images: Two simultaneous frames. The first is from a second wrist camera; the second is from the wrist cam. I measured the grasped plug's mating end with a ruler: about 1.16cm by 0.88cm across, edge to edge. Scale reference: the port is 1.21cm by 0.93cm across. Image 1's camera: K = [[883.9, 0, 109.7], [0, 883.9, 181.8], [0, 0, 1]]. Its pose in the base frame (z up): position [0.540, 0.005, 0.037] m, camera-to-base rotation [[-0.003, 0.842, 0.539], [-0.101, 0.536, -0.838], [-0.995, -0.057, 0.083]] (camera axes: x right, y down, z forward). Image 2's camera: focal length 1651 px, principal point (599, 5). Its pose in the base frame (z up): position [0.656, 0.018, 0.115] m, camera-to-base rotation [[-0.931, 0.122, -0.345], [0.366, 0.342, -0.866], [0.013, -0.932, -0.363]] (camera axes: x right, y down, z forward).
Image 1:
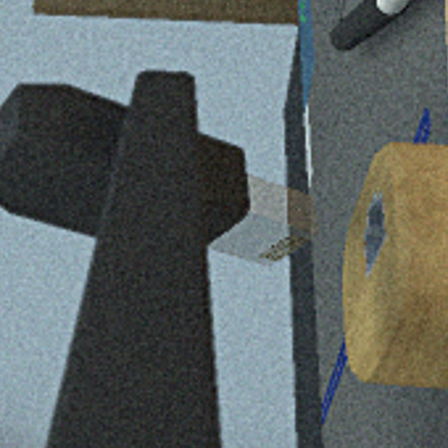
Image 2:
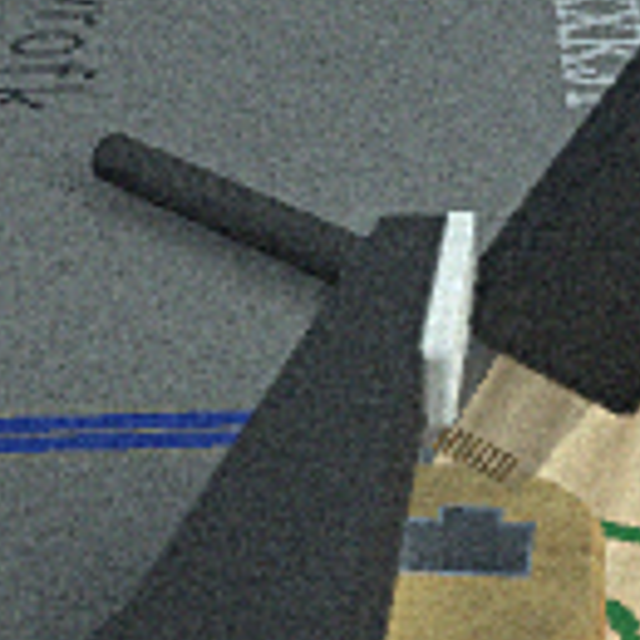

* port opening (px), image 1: (374, 235)
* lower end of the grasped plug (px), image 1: (292, 232)
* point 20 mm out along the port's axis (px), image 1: (243, 227)
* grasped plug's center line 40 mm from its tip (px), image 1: (61, 157)
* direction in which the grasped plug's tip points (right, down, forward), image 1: [0.86, 0.28, 0.42]
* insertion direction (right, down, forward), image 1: [0.99, 0.06, -0.08]
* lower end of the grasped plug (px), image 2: (467, 444)
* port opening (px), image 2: (465, 547)
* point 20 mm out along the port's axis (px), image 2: (462, 372)
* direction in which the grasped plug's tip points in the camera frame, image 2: [-0.54, 0.74, 0.40]
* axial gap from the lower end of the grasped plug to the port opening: 0.012 m
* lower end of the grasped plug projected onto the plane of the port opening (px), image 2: (469, 551)
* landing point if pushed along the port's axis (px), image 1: (375, 237)
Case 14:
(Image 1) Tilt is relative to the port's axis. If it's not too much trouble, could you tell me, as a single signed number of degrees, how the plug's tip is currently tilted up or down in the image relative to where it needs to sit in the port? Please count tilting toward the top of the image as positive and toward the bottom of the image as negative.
-12°
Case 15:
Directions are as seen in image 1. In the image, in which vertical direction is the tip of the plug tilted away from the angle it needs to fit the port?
Down
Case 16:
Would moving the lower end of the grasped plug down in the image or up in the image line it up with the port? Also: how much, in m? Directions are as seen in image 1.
0.000 m
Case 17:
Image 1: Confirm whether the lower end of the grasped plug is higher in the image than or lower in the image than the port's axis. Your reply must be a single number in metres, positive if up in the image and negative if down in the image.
0.000
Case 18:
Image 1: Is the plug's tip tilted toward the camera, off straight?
No.
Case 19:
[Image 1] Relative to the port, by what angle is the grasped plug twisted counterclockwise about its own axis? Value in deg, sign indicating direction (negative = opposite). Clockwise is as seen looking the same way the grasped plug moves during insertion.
1
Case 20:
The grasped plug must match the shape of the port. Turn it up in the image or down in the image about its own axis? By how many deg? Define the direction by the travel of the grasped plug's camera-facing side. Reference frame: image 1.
down, 1°
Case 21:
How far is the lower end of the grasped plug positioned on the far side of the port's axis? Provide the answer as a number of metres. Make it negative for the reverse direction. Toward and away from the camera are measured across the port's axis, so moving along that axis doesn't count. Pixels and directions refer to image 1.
-0.001
